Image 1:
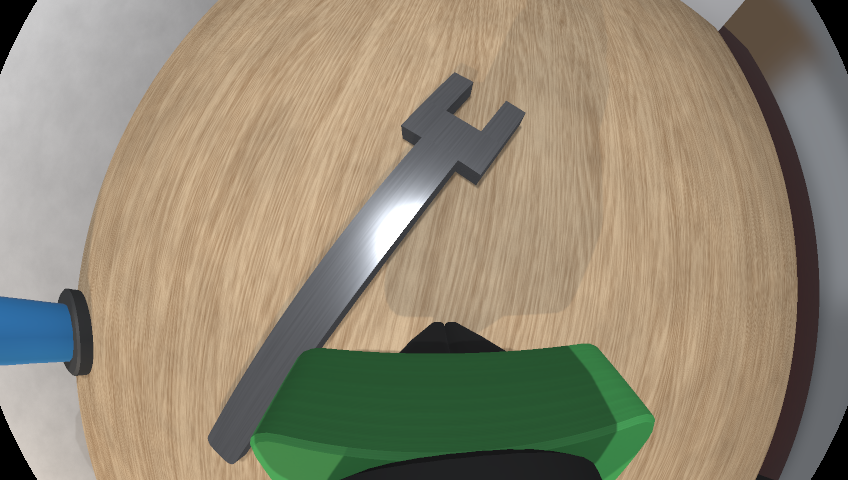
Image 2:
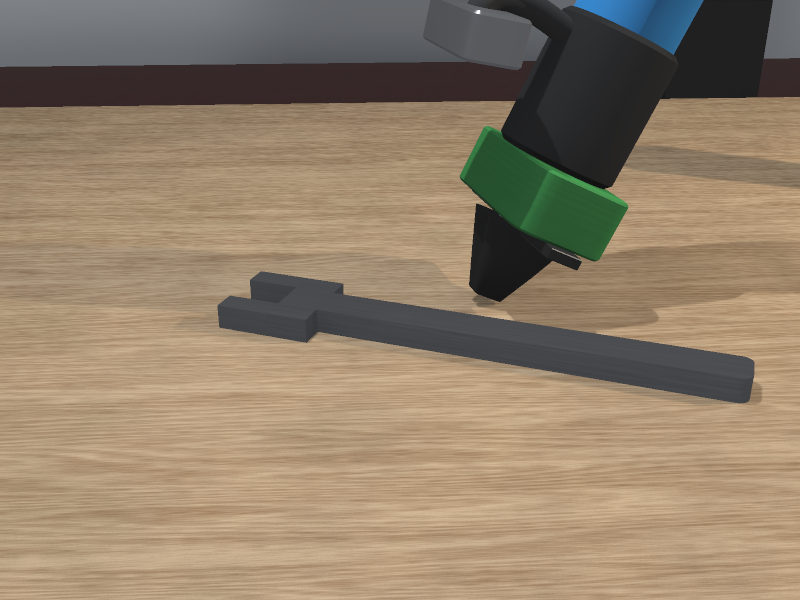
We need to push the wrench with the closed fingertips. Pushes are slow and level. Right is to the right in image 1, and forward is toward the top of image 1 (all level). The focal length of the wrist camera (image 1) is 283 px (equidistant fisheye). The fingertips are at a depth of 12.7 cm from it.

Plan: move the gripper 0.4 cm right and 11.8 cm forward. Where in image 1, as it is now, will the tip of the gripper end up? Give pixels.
(447, 118)

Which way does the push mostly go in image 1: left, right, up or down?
up

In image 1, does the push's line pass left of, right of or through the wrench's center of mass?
Right of it

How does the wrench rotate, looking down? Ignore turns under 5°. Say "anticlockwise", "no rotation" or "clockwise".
anticlockwise

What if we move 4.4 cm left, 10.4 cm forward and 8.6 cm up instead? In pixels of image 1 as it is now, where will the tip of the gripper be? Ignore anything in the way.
(315, 8)

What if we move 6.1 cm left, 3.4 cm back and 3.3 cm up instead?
(293, 421)
